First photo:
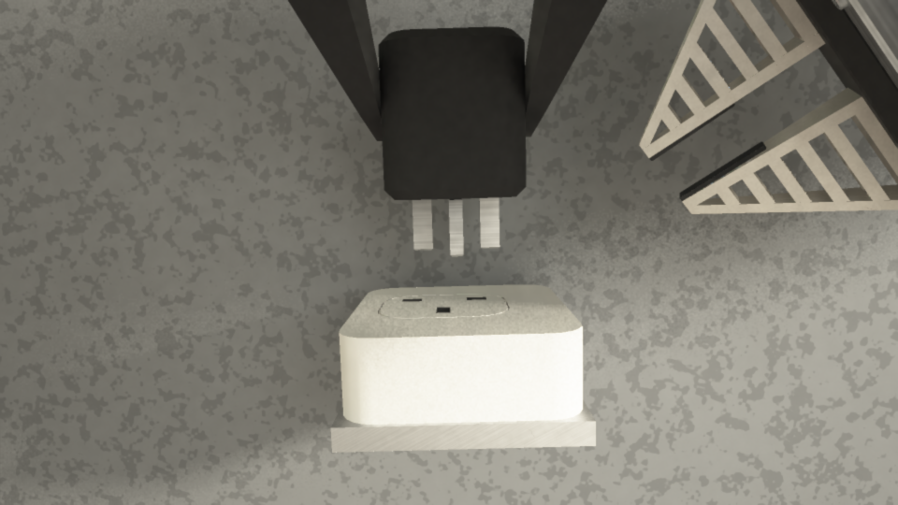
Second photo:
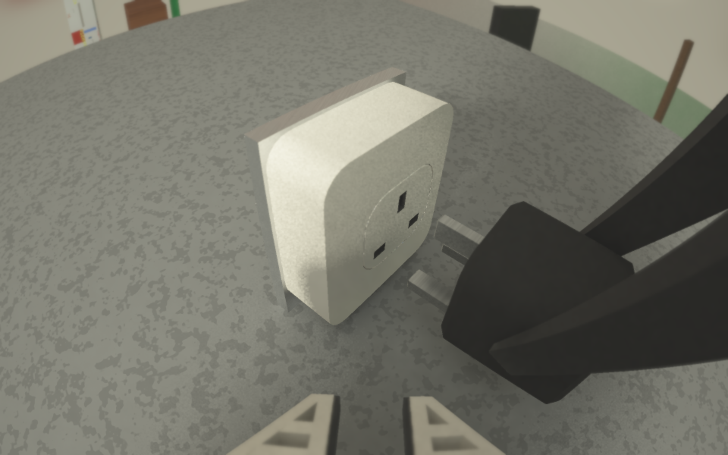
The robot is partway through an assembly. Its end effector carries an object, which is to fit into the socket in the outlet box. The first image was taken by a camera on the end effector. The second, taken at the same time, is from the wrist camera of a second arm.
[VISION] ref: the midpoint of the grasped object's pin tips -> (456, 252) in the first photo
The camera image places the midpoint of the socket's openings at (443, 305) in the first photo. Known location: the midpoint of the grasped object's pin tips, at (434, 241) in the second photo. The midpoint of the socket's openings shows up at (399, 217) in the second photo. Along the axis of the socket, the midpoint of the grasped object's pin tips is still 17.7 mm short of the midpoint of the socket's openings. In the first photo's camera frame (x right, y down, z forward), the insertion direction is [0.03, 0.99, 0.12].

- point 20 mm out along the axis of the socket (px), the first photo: (442, 244)
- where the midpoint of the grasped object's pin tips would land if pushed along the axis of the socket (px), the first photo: (458, 306)
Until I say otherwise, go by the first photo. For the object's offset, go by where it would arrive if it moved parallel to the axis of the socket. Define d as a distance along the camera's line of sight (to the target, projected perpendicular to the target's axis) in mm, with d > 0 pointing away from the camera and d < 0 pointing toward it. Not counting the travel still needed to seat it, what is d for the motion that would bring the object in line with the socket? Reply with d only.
4
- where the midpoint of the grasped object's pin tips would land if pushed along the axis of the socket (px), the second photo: (393, 216)
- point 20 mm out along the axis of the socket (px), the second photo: (445, 244)
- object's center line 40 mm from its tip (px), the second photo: (536, 302)
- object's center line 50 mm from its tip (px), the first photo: (452, 90)
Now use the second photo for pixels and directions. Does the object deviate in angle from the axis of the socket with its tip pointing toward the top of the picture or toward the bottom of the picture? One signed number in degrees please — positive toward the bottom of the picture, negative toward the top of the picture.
0
